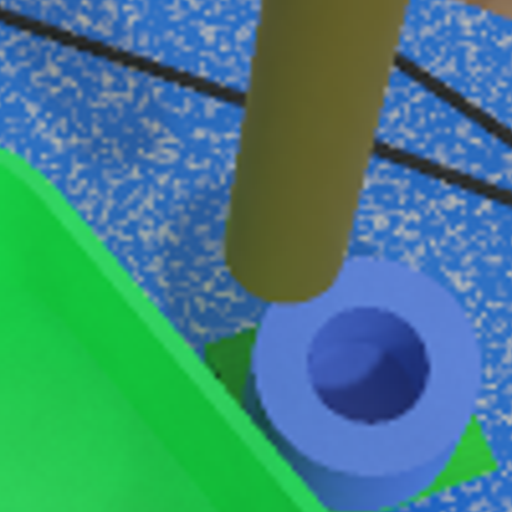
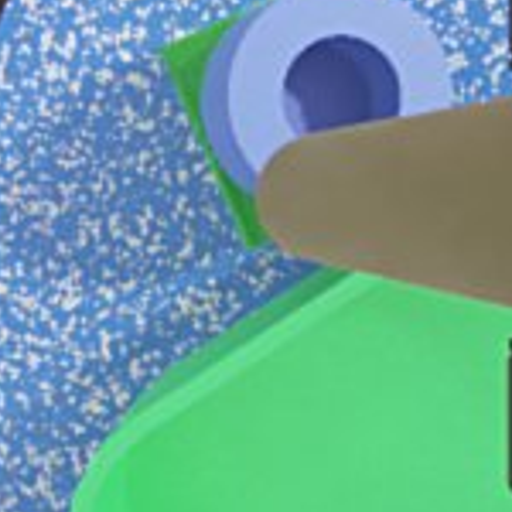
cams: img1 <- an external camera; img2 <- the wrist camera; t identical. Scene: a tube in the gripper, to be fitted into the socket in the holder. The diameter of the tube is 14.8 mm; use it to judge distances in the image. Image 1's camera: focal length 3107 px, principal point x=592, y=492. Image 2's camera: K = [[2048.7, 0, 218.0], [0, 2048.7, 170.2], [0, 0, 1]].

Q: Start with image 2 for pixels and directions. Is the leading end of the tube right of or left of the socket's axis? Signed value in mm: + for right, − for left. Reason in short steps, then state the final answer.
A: Tip at x=318, y=197, socket at x=342, y=96
Gap along the axis ≈ 19.8 mm
Pushed straight in, it lands at x=281, y=197
Its miss has a component of 61.0 px left
Scale that way ≈ 7.77 px/mm
Offset = 61.0 / 7.77 = 7.9 mm
Answer: -7.9
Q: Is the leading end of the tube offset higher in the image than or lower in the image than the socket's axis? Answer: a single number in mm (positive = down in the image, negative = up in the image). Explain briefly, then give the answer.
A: Tip at x=318, y=197, socket at x=342, y=96
Gap along the axis ≈ 19.8 mm
Pushed straight in, it lands at x=281, y=197
Its miss has a component of 101.1 px down in the image
Scale that way ≈ 7.99 px/mm
Offset = 101.1 / 7.99 = 12.7 mm
Answer: 12.7
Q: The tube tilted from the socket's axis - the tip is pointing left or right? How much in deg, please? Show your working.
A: Tip at x=318, y=197
50 mm back along its center line: x=400, y=199
If it were straight, that would be at x=449, y=197
The difference has a component of 48.0 px left
At about 10.56 px/mm, that's 48.0 / 10.56 = 4.5 mm
Its tail end leans asin(4.5 / 50) = 5° that way, so its tip points right
Answer: right, 5 deg
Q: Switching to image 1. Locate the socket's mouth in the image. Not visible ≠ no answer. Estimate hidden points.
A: x=368, y=365
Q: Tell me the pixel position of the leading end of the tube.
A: x=284, y=248
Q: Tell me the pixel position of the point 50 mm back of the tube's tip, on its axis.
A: x=324, y=52
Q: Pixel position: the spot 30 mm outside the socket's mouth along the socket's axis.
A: x=396, y=289
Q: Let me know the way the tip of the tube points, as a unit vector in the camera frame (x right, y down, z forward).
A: [-0.18, 0.34, 0.92]
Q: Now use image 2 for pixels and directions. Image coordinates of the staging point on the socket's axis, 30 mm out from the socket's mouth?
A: x=409, y=83
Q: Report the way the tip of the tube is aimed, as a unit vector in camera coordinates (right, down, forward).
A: [-0.10, 0.01, 0.99]
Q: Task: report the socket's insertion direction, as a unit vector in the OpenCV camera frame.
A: [-0.19, 0.01, 0.98]
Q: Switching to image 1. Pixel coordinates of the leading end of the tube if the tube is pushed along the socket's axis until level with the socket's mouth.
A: x=270, y=300
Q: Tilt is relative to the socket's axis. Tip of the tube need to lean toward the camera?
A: No
